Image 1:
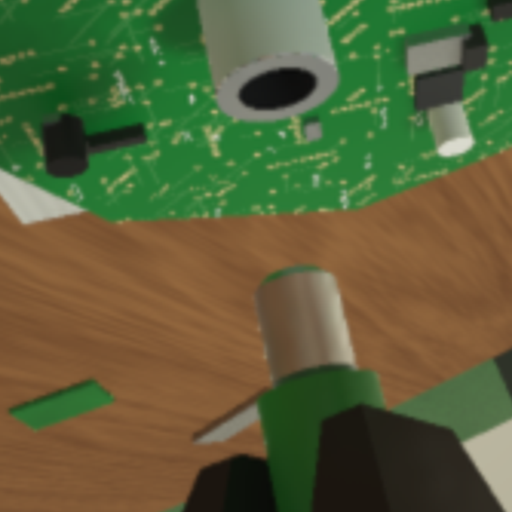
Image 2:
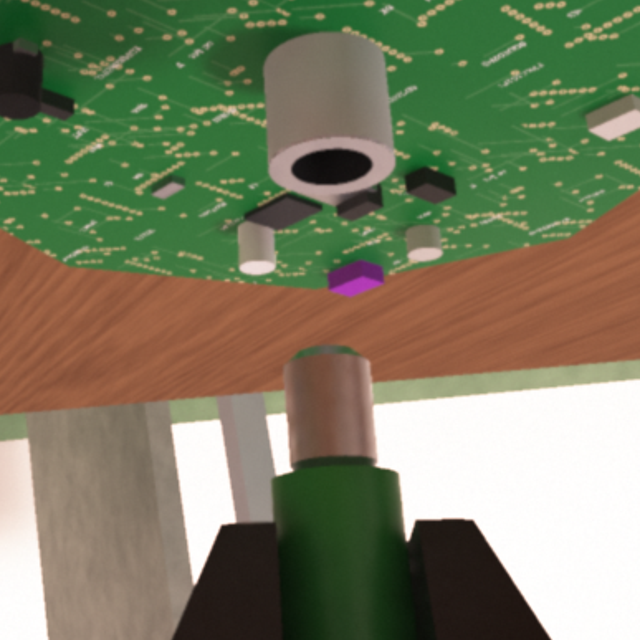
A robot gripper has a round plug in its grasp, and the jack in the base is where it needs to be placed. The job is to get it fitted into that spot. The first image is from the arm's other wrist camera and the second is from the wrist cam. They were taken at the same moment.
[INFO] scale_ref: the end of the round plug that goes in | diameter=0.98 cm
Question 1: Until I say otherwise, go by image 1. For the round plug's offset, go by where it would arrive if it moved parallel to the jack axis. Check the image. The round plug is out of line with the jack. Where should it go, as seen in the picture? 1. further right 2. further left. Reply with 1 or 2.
1
